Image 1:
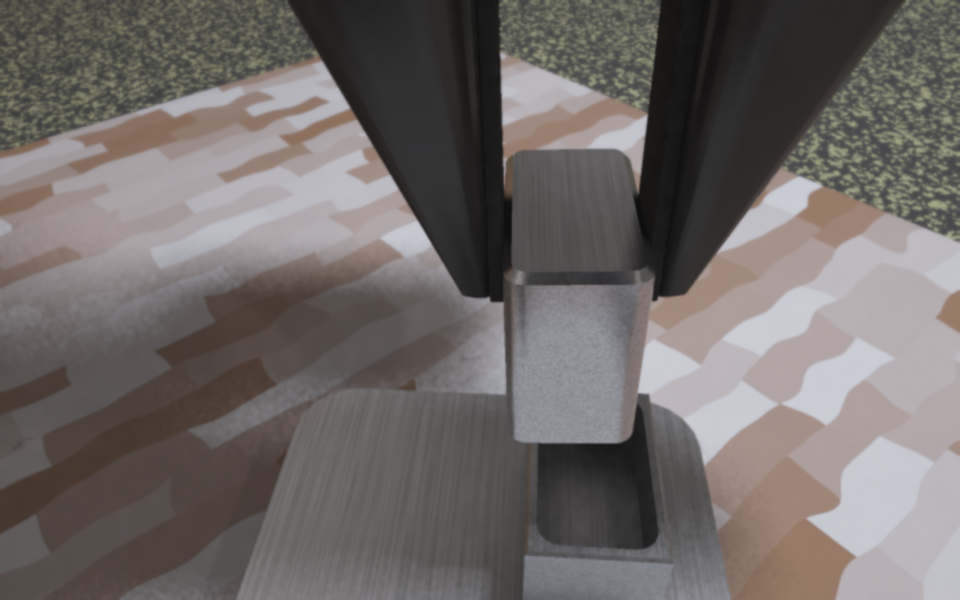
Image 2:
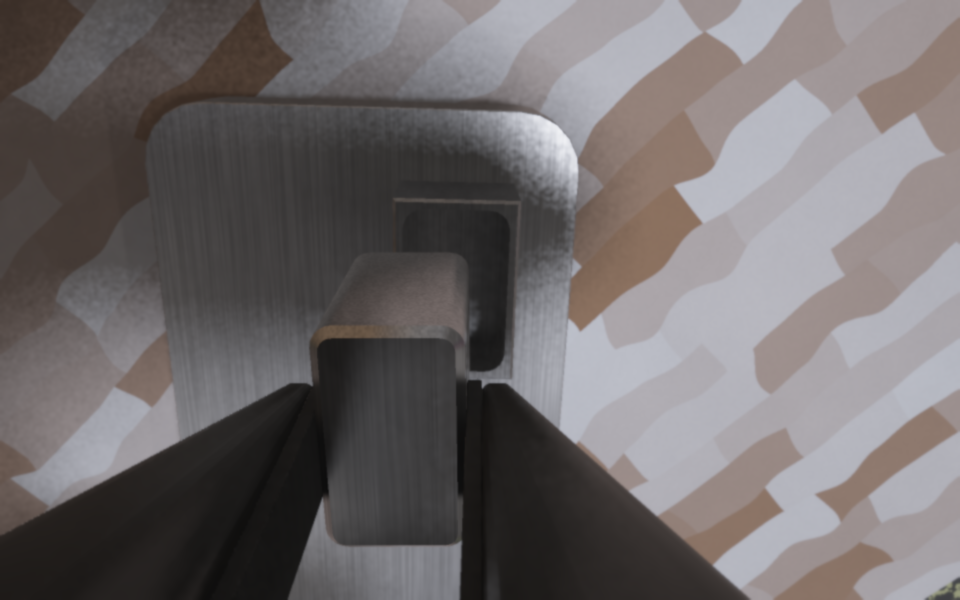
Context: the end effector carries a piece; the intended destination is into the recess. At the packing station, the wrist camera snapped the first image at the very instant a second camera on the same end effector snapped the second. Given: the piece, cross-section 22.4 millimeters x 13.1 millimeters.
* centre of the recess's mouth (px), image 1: x=593, y=464
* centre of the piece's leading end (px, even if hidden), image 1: x=565, y=369
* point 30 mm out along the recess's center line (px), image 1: x=618, y=287
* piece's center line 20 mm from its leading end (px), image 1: x=571, y=226
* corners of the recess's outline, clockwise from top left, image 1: x=538, y=393, x=641, y=398, x=661, y=551, x=536, y=544
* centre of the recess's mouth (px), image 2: x=455, y=293
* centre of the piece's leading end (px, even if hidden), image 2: x=413, y=342
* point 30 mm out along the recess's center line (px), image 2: x=453, y=391
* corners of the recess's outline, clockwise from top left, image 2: x=402, y=208, x=511, y=211, x=503, y=372, x=403, y=370
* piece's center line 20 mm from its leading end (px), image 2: x=394, y=431
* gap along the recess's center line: 17.6 mm
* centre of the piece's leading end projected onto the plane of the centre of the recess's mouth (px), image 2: x=421, y=293
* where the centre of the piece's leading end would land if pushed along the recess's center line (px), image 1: x=557, y=462
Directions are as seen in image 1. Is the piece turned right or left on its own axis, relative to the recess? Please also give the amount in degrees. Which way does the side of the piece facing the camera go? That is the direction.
right, 2°
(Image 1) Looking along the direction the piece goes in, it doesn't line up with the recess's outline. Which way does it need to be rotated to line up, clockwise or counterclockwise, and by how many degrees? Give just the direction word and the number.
clockwise 2
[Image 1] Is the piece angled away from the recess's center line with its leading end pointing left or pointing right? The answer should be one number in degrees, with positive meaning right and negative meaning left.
1
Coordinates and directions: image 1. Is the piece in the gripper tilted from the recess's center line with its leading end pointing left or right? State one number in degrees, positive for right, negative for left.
1
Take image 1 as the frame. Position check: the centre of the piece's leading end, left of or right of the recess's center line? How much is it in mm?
left, 4.7 mm
